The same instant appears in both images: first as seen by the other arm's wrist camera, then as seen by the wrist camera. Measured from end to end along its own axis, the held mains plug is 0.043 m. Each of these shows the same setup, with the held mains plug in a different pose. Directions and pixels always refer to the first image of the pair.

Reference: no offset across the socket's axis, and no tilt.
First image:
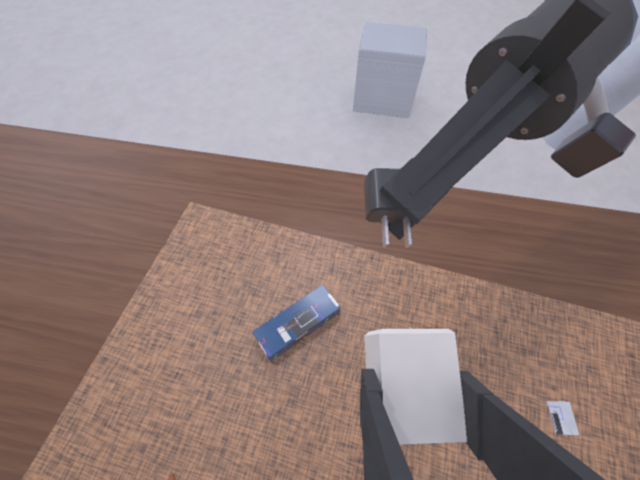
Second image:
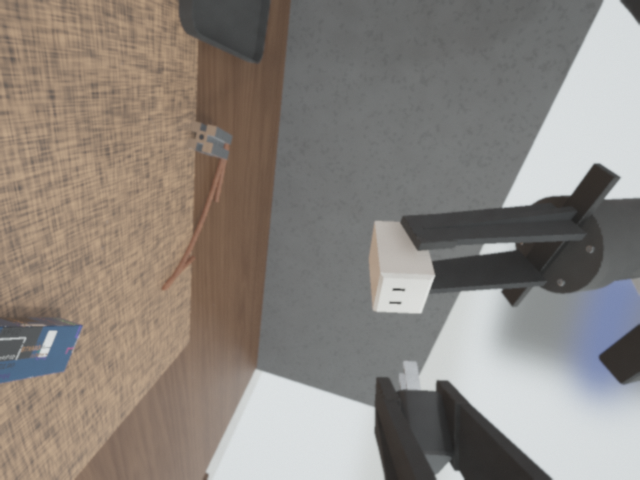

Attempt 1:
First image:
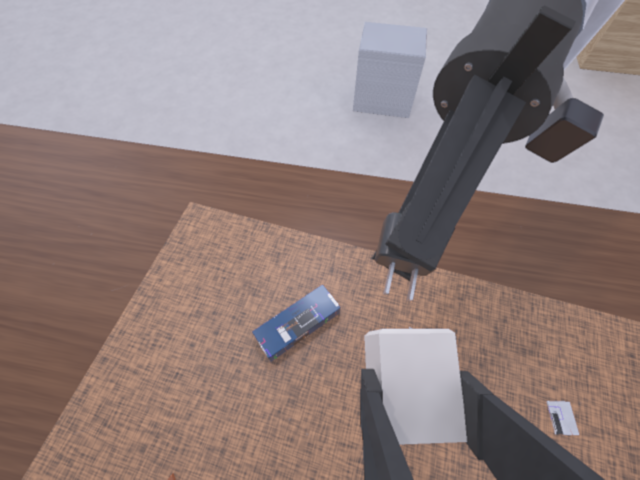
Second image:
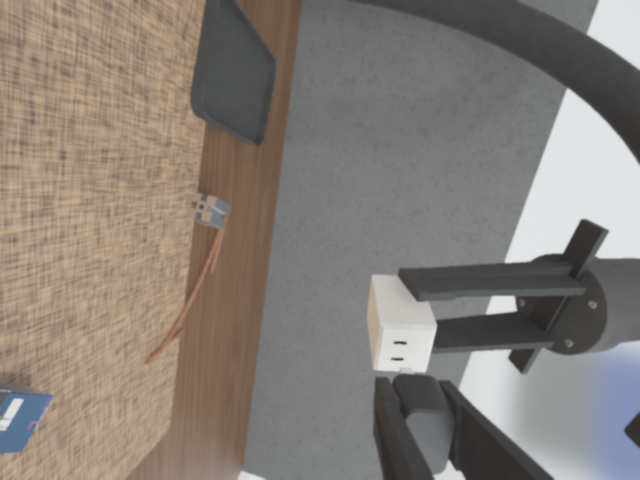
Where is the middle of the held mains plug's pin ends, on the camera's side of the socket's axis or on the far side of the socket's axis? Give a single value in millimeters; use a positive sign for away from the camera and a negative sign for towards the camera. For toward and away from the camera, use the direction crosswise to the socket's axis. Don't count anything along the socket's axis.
-0.6

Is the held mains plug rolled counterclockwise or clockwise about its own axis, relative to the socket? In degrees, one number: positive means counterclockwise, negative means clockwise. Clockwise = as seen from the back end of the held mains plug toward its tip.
-4

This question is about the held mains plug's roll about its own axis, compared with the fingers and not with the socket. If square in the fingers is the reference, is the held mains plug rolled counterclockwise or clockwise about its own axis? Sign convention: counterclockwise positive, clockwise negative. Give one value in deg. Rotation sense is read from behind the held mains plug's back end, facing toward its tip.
-3
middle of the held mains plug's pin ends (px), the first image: (397, 297)
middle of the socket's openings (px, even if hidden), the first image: (403, 330)
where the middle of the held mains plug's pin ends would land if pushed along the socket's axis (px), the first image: (400, 330)
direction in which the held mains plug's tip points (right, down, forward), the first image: [-0.26, 0.92, -0.30]

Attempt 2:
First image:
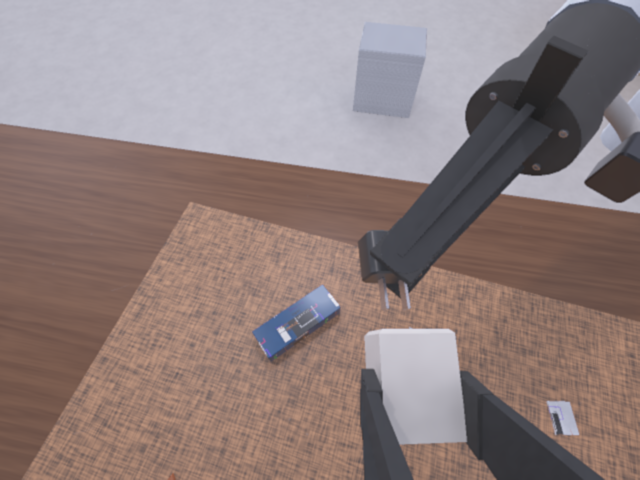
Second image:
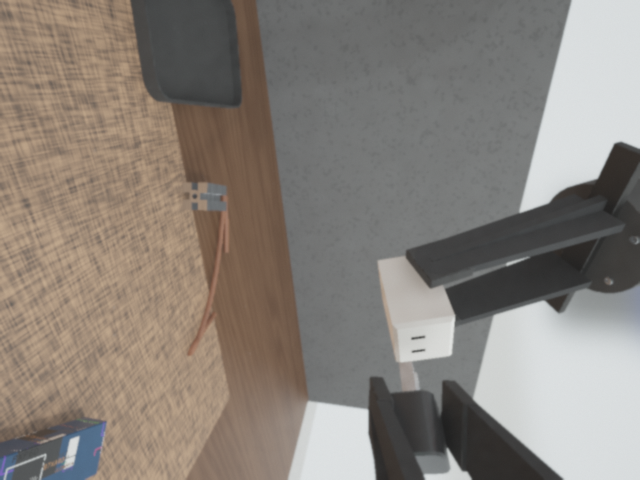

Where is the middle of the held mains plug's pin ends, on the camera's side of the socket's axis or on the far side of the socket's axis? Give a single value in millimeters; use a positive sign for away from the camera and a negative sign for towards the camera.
+7.3

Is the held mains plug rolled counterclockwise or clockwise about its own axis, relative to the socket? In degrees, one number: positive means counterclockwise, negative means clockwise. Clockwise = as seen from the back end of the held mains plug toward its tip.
+10

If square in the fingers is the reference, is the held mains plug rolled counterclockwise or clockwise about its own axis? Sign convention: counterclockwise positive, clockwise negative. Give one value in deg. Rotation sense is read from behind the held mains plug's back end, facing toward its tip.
+22
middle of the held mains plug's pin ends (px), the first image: (396, 309)
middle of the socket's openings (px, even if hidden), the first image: (403, 330)
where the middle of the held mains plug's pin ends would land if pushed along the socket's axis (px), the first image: (397, 331)
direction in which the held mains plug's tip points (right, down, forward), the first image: [0.06, 0.92, -0.38]

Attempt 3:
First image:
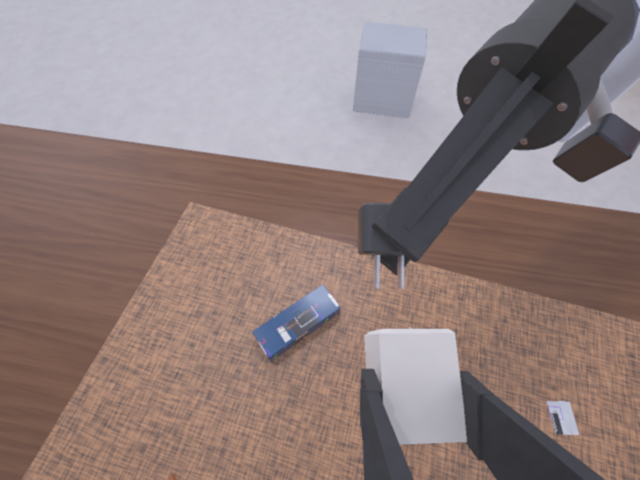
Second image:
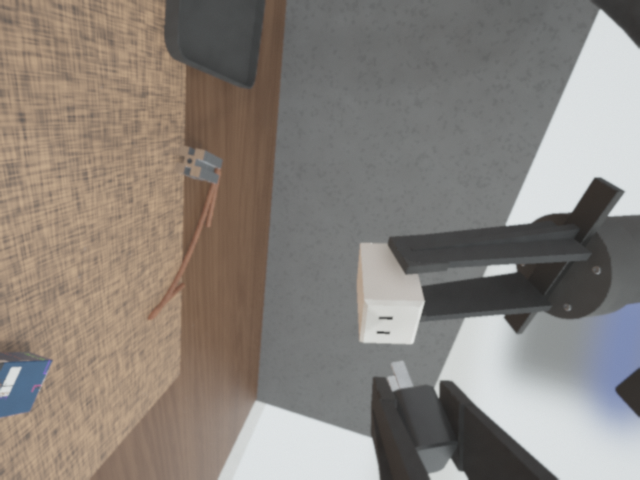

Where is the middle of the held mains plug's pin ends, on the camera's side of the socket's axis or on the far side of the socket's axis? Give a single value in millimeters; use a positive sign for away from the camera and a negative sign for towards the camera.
-6.1

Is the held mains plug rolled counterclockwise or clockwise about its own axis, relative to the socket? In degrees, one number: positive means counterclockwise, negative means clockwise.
-1

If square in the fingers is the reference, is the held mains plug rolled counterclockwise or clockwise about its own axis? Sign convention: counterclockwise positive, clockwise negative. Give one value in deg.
0
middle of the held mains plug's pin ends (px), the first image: (388, 288)
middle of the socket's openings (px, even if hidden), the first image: (403, 330)
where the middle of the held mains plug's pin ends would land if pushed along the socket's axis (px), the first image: (391, 330)
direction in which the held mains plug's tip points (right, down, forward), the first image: [-0.02, 1.00, -0.09]

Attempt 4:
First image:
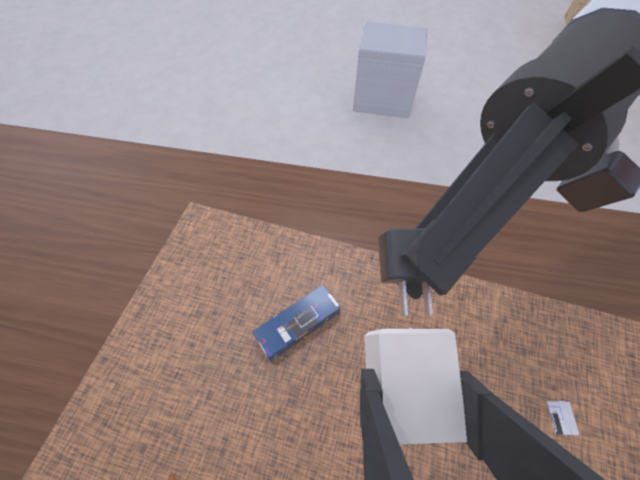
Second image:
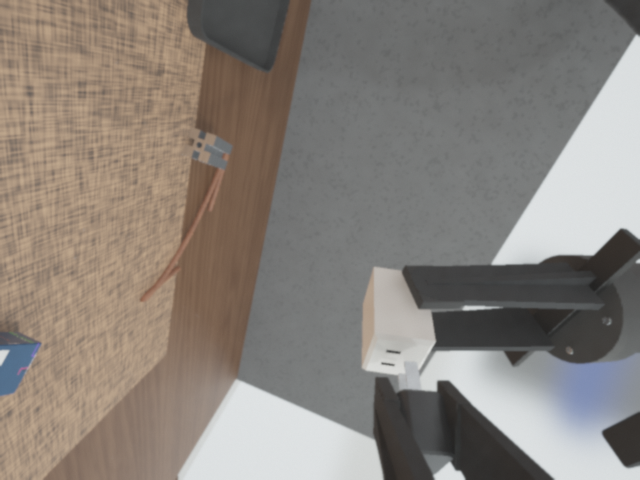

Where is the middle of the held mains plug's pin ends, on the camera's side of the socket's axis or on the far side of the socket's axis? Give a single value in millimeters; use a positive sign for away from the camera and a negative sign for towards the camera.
-4.9

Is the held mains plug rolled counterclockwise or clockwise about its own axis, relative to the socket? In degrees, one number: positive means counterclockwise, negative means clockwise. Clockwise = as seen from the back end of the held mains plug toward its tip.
+1

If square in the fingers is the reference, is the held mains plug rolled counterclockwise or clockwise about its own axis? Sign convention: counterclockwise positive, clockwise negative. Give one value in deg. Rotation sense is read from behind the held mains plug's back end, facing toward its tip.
-4
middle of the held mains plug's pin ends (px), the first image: (416, 315)
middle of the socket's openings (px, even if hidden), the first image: (403, 330)
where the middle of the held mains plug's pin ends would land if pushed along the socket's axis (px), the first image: (417, 330)
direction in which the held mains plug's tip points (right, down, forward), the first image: [0.02, 0.97, -0.23]
